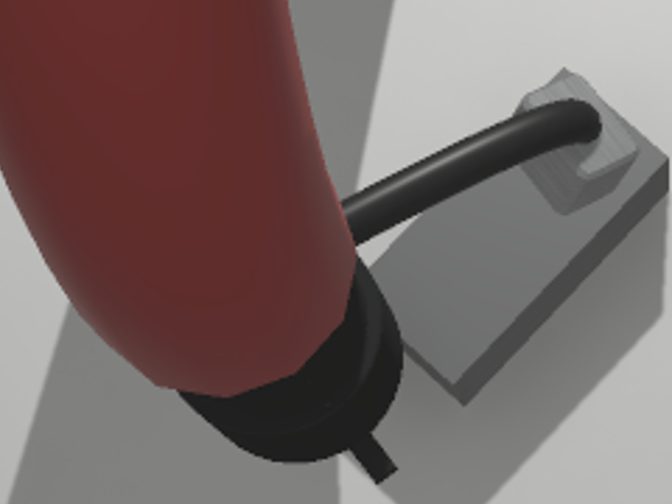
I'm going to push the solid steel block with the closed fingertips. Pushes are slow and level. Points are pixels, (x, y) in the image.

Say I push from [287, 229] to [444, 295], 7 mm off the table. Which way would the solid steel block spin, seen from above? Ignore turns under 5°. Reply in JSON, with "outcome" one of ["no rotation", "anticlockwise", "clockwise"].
{"outcome": "anticlockwise"}
